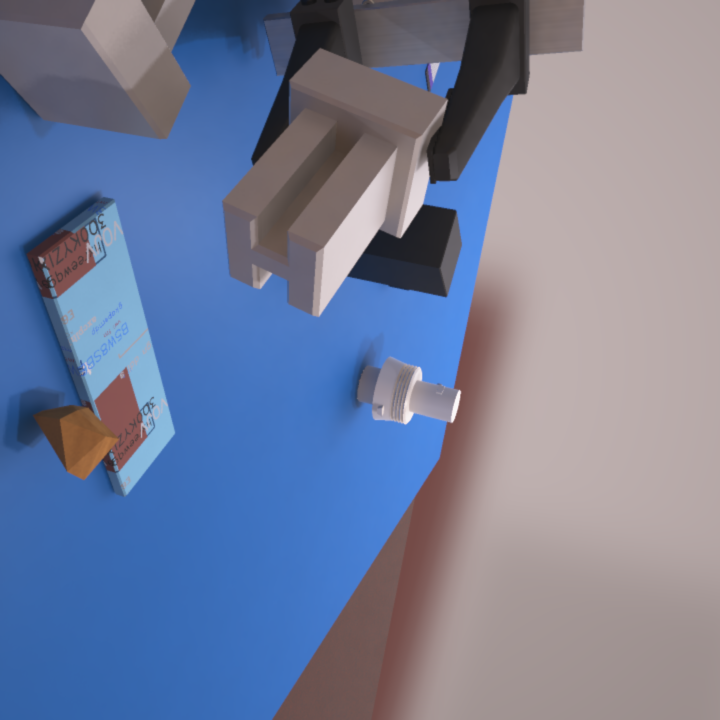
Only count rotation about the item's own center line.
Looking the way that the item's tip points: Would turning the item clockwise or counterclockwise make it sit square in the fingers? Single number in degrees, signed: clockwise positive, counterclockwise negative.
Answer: +19
